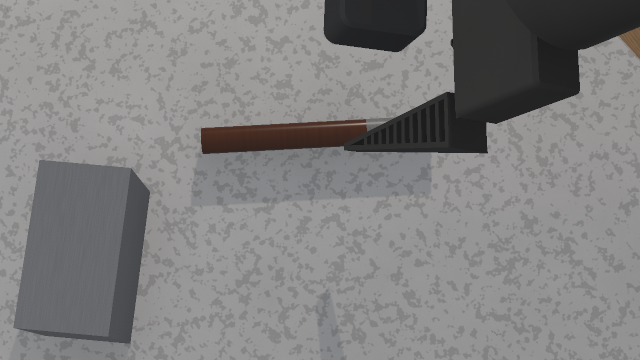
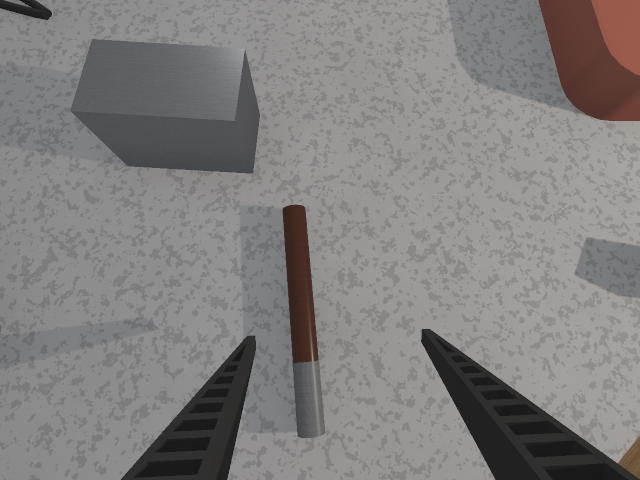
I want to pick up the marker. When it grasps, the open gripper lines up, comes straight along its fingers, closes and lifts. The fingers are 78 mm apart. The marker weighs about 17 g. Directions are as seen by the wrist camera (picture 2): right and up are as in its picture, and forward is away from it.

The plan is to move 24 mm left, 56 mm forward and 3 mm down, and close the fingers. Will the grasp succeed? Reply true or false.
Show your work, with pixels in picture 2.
Open fingertips: (234, 320) and (358, 316)
Their height above the table: 9 mm
Way in: clear.
The fingers overlap it by 10 mm from their tips.
Width at the pads: 16 mm
Once gripped, the pads press on it head-on.
Weight: about 17 g
Center of mass: (301, 312)
The pads can hold that.
Answer: true
